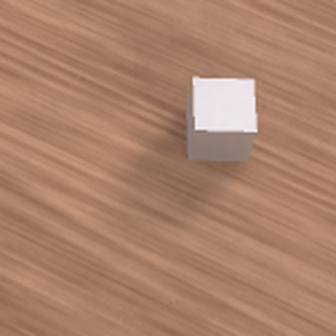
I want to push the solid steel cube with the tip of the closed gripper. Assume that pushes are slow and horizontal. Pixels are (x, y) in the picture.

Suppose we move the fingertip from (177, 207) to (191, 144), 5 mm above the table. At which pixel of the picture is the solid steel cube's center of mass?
(220, 120)

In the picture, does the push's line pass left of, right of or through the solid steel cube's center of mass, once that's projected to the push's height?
Left of it

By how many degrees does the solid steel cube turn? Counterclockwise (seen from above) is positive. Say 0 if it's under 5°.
-34
